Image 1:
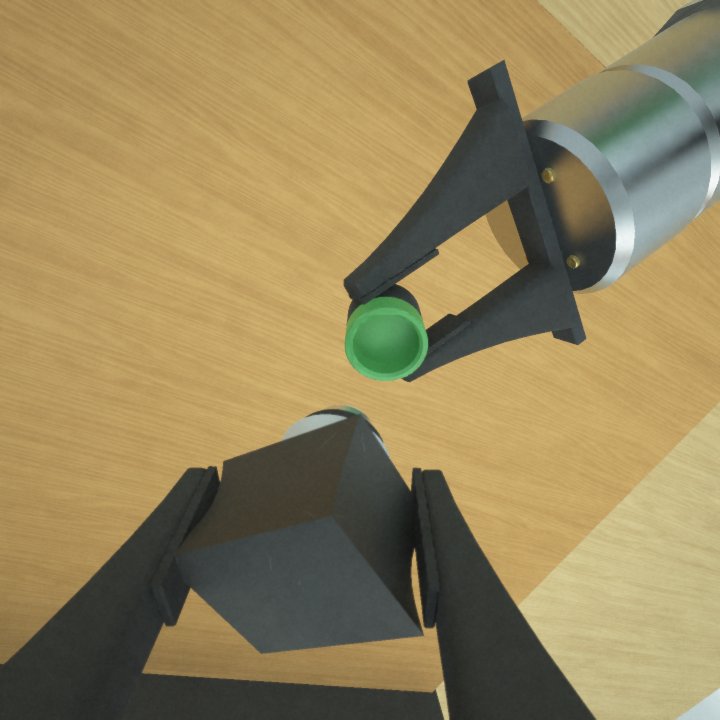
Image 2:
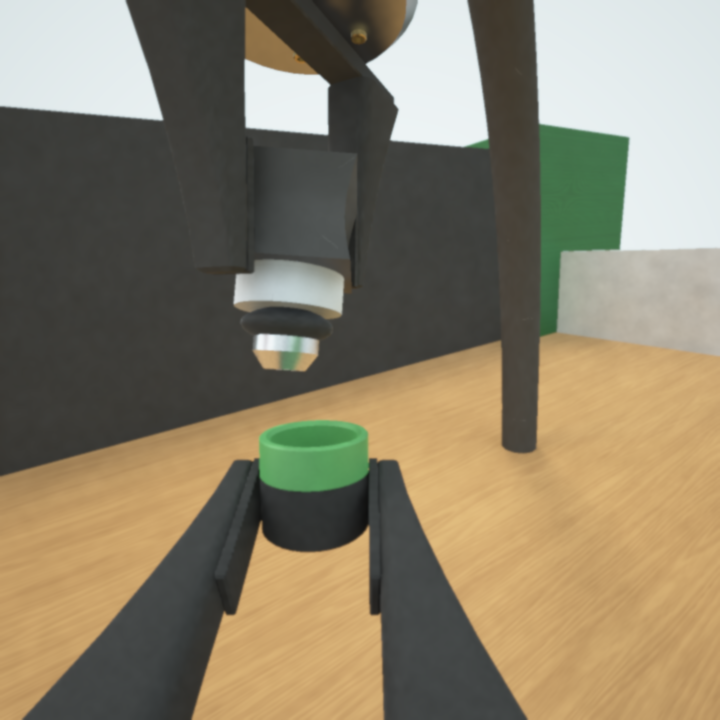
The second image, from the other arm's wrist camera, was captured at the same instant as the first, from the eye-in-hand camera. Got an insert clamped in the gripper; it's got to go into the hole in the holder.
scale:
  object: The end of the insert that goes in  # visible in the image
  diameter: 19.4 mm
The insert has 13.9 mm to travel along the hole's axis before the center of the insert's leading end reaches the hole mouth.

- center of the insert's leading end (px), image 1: (347, 420)
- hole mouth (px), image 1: (386, 346)
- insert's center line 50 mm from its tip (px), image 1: (300, 565)
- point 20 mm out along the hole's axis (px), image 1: (388, 380)
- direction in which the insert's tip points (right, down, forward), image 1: [0.16, -0.48, 0.86]
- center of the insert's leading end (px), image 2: (284, 369)
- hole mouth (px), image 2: (314, 432)
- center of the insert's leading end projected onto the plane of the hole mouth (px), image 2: (285, 415)
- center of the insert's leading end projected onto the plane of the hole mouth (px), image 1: (349, 394)

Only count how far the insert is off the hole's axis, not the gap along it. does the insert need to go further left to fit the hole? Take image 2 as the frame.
no

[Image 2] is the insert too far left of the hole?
yes

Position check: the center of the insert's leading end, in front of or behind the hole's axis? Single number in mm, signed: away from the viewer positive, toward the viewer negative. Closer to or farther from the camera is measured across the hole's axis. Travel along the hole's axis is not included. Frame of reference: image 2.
+21.7

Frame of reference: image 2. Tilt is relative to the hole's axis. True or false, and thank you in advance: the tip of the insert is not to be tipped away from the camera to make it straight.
False

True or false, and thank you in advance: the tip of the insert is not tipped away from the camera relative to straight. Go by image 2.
True

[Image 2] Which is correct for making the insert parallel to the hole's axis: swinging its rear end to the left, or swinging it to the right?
left

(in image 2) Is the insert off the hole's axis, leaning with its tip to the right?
no

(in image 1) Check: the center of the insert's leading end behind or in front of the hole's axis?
behind

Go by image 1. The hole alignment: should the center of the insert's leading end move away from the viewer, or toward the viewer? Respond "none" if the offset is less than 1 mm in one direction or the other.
toward
